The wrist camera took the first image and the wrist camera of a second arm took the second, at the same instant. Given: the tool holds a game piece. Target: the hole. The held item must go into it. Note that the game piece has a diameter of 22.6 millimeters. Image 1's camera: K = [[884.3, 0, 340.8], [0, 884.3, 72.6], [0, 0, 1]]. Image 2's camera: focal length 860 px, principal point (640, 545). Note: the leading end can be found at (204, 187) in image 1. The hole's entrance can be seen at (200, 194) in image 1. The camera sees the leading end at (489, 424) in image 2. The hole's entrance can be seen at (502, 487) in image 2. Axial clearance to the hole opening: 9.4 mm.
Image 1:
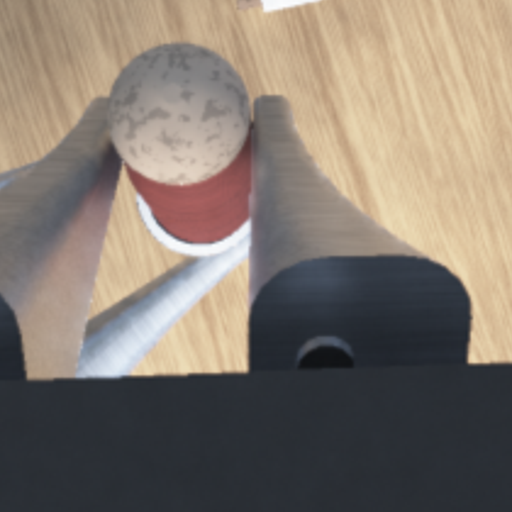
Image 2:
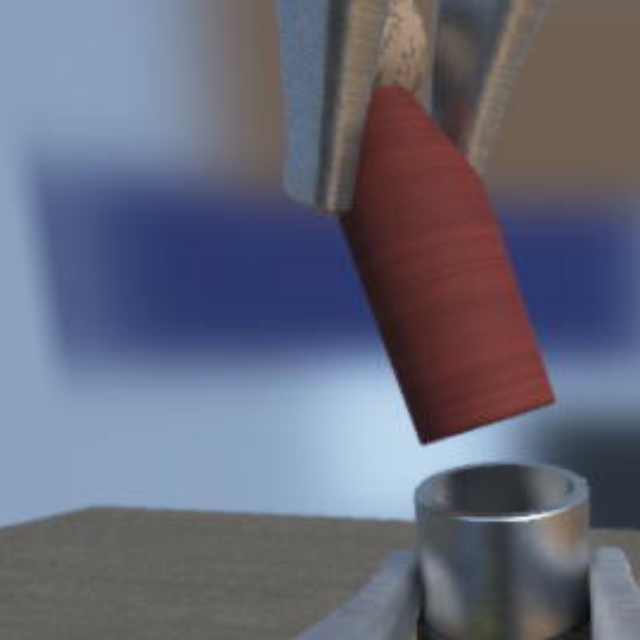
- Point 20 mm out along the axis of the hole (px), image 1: (190, 217)
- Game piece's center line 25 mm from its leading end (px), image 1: (196, 162)
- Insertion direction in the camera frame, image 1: [-0.06, -0.09, 0.99]
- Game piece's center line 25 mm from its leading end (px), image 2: (435, 268)
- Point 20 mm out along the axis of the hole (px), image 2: (496, 362)
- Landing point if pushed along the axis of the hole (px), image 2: (492, 480)
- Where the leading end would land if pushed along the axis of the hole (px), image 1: (208, 178)
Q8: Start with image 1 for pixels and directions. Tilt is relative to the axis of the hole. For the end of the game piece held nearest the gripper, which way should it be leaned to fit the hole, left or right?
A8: left
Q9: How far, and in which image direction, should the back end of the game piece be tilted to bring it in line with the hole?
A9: 2° to the left
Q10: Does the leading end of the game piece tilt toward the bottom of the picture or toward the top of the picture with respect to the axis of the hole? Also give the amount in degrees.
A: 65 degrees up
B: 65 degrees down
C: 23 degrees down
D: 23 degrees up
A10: C
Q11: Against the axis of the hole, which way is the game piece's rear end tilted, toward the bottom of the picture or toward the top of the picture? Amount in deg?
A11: 23 degrees up
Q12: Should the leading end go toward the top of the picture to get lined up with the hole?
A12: No
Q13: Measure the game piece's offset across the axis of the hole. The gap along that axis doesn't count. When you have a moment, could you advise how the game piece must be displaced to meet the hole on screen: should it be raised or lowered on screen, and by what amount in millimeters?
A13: Lowered, 3.5 mm
